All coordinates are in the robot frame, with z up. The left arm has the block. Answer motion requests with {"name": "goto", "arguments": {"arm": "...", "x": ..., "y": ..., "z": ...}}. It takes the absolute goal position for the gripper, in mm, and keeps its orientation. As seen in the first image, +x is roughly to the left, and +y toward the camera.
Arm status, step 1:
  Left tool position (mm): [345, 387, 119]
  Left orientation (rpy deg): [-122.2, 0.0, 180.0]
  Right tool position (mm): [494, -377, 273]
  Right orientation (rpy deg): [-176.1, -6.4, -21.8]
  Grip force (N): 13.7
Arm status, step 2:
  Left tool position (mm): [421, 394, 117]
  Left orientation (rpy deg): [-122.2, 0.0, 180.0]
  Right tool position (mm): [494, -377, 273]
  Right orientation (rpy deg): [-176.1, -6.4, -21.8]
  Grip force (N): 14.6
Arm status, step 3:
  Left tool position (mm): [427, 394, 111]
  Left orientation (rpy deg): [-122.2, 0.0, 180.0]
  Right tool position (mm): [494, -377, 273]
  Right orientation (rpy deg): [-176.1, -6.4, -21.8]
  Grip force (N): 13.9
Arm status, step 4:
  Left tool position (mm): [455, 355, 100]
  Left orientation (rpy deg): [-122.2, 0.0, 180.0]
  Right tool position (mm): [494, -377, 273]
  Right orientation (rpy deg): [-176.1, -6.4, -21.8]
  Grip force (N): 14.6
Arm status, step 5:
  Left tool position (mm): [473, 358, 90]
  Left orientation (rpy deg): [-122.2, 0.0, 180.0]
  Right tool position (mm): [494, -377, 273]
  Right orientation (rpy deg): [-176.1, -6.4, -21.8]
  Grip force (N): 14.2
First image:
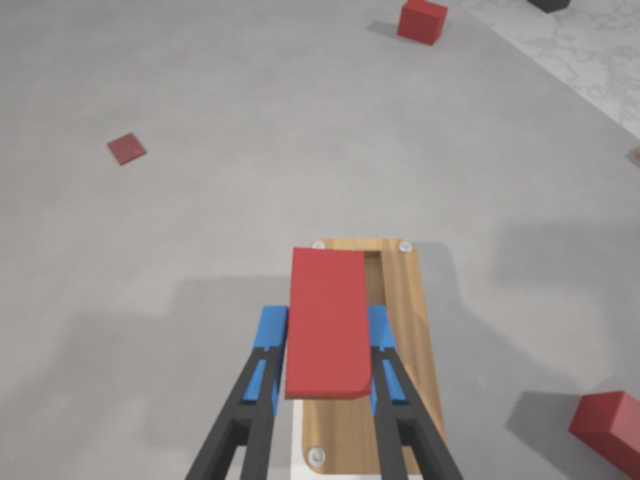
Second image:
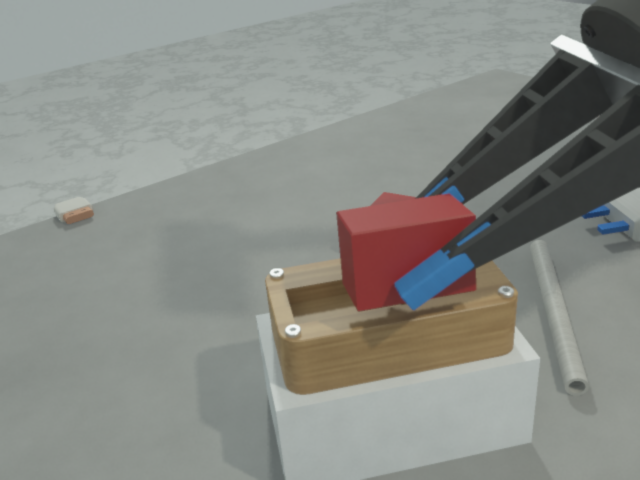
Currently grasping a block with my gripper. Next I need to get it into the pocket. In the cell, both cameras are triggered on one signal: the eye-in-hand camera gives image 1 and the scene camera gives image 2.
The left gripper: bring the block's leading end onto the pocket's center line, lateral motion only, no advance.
{"name": "goto", "arguments": {"arm": "left", "x": 456, "y": 338, "z": 90}}
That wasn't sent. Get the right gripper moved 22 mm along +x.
{"name": "goto", "arguments": {"arm": "right", "x": 516, "y": -377, "z": 273}}
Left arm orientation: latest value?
[-122.2, 0.0, 180.0]
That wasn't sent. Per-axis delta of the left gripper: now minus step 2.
[52, -36, -27]
